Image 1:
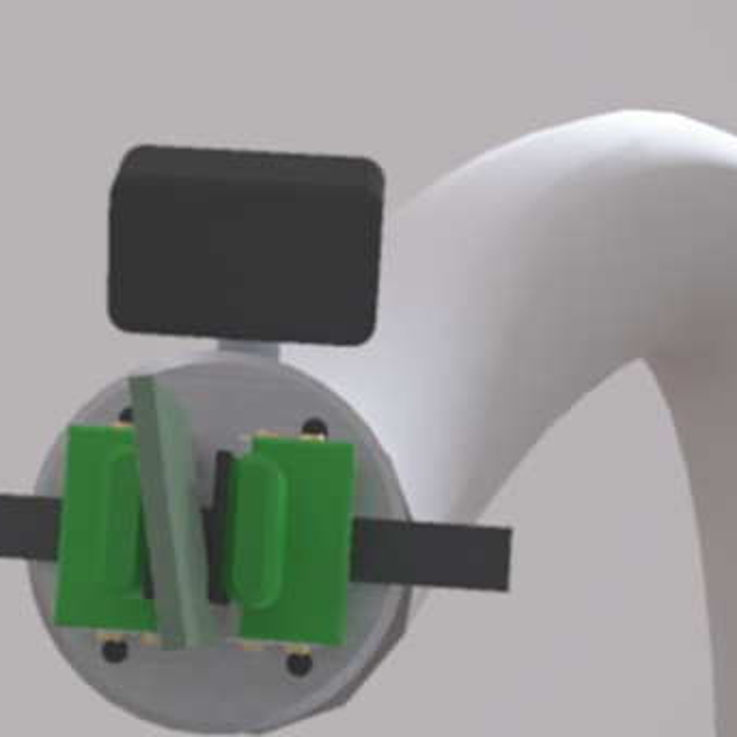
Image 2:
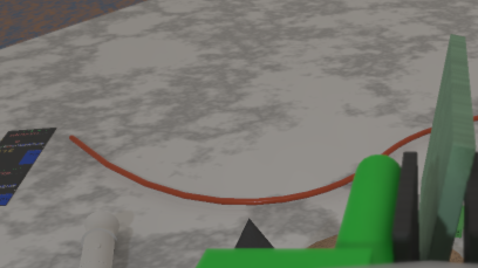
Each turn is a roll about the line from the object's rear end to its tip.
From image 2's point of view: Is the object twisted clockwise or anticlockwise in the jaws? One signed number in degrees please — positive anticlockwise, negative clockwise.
-11
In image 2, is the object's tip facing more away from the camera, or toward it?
Away
